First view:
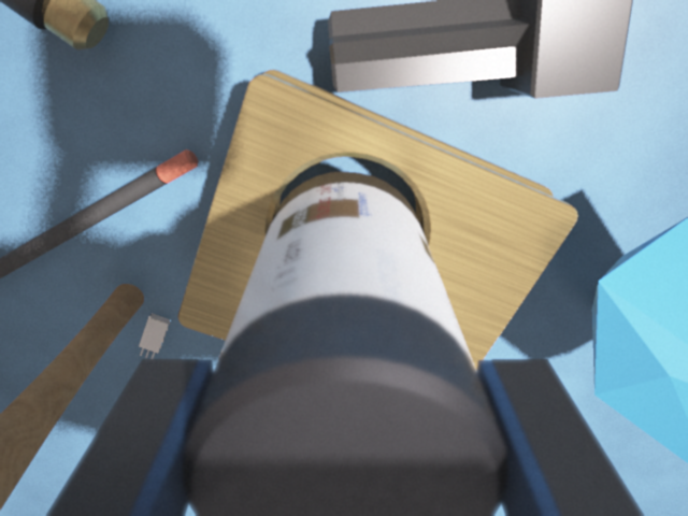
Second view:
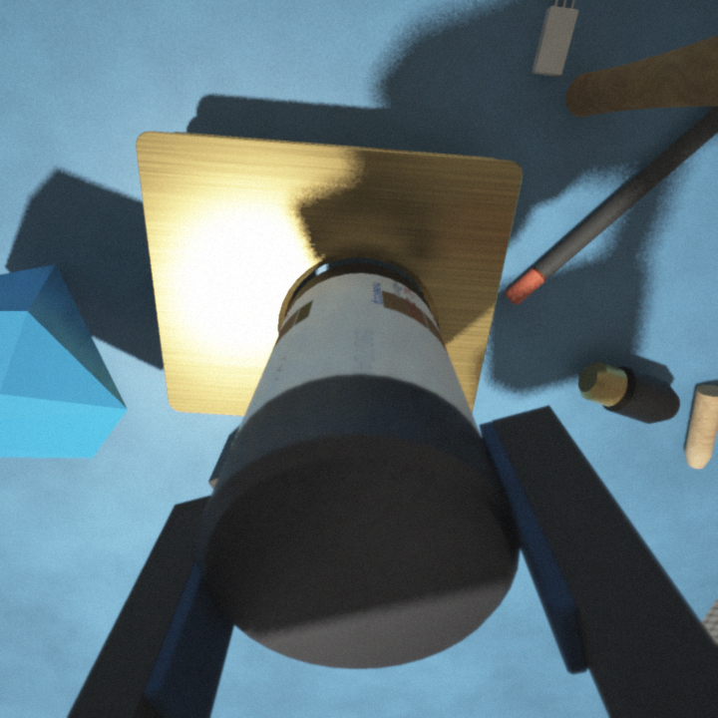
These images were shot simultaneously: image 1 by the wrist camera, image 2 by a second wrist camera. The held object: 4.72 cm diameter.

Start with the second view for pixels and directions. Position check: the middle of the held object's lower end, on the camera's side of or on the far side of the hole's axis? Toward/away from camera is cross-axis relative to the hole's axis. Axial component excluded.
camera's side

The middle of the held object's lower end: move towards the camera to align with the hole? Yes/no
no

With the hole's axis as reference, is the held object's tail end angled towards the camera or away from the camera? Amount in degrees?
0 degrees
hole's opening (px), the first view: [348, 234]
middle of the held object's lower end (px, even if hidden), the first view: [345, 243]
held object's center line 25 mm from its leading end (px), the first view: [345, 281]
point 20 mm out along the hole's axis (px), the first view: [348, 262]
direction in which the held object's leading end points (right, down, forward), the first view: [0.00, -0.43, 0.90]
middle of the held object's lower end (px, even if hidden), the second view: [359, 334]
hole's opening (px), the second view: [358, 333]
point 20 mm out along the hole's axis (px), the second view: [357, 360]
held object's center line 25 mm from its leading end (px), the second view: [359, 370]
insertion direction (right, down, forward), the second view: [0.00, -0.43, 0.90]
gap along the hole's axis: 4.1 mm
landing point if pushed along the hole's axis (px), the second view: [359, 329]
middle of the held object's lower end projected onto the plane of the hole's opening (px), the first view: [345, 237]
